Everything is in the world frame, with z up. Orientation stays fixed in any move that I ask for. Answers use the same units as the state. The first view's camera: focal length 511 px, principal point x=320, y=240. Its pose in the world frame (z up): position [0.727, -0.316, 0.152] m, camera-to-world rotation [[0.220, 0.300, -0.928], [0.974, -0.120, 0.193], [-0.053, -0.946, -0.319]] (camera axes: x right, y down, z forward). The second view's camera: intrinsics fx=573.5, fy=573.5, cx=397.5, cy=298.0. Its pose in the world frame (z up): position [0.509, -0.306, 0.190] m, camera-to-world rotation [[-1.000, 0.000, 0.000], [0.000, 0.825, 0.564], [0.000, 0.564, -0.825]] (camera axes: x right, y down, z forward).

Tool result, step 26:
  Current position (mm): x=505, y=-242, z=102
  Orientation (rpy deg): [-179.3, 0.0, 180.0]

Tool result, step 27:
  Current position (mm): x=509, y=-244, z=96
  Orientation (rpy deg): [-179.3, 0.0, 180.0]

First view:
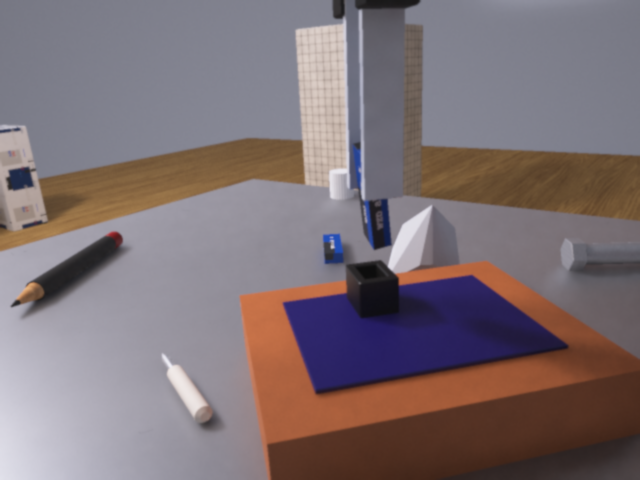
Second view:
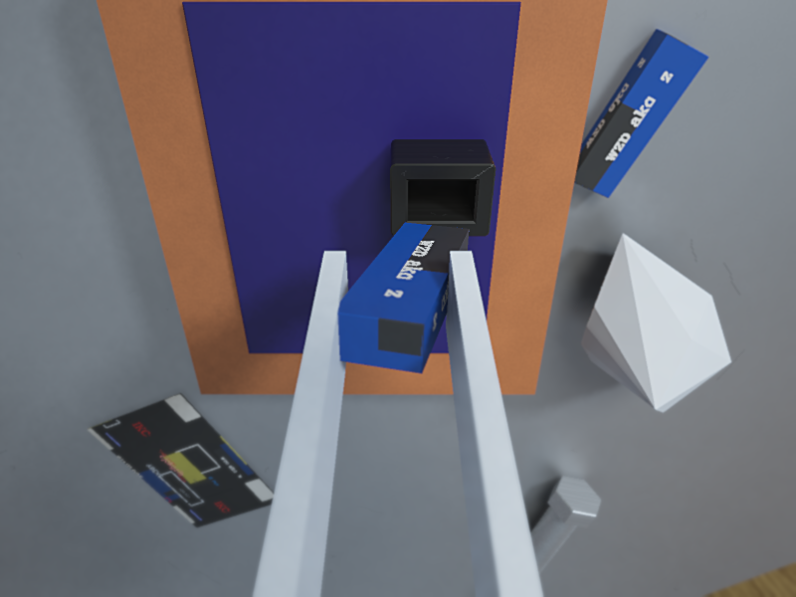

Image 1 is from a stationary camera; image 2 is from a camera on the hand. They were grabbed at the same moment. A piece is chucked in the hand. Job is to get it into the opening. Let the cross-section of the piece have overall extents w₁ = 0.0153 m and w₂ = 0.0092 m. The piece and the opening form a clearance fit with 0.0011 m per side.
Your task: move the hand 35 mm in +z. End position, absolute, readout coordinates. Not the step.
x=509, y=-244, z=131
